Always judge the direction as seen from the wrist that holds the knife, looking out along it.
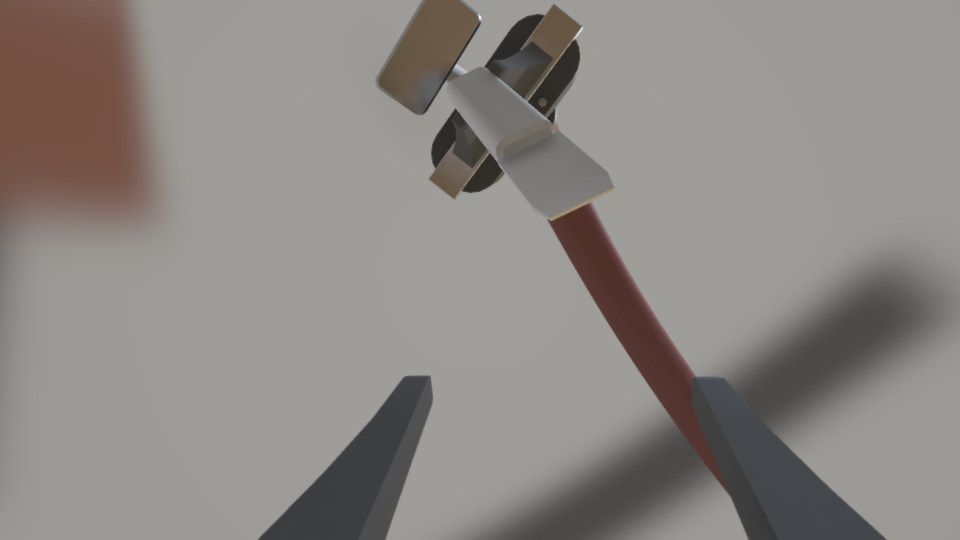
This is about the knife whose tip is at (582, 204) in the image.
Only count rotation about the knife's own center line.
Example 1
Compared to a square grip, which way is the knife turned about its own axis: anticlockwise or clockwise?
anticlockwise
